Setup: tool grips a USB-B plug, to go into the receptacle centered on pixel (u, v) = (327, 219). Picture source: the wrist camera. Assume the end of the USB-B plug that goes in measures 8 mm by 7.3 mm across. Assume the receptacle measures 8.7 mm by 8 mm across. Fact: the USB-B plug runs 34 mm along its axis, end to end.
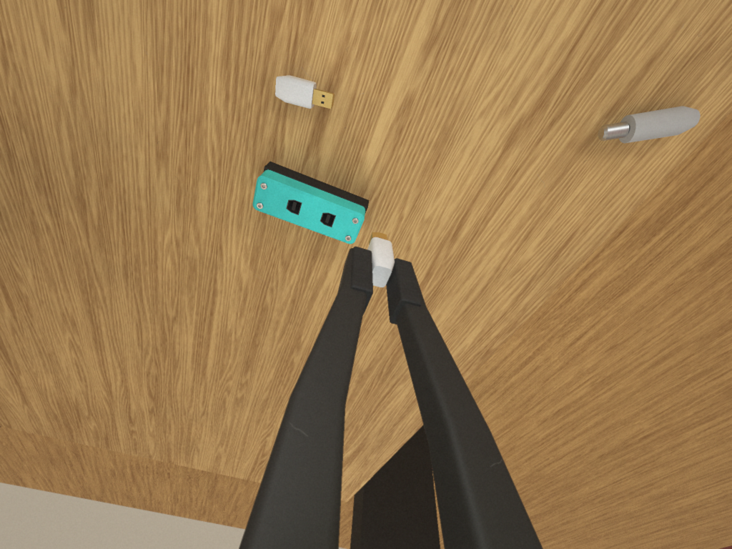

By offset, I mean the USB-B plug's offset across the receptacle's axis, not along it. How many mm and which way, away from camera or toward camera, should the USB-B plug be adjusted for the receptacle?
21.5 mm away from the camera.

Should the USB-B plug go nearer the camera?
No

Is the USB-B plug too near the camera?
Yes

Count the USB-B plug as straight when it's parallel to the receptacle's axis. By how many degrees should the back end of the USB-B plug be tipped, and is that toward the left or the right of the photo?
3°, toward the left.

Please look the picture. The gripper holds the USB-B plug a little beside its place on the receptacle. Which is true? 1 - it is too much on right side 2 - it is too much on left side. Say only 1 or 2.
1

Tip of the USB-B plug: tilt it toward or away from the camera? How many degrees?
Toward, 2°

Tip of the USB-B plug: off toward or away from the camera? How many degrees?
Away, 2°
